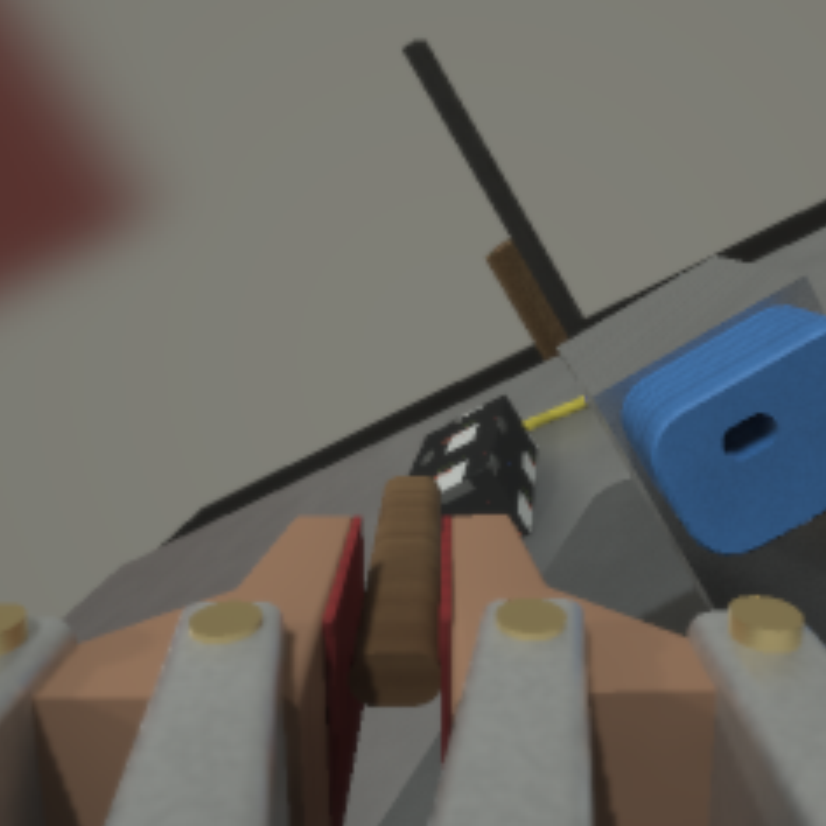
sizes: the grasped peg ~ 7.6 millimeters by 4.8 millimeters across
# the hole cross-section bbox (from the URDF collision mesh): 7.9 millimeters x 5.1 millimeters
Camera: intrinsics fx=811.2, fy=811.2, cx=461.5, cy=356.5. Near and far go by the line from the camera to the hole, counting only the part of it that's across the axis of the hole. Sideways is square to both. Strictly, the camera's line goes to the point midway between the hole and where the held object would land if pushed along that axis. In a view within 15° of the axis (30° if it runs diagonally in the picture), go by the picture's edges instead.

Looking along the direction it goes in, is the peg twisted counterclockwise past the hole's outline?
No.
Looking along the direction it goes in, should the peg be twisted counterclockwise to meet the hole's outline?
Yes.
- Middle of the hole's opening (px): (750, 436)
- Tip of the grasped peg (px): (412, 492)
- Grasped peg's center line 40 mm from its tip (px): (397, 658)
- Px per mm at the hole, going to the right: 7.6
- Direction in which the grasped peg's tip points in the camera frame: [-0.03, -0.18, 0.98]
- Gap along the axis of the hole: 2.3 mm
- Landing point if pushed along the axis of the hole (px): (412, 487)
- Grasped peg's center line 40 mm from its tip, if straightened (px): (390, 662)
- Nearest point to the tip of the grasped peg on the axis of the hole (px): (756, 441)
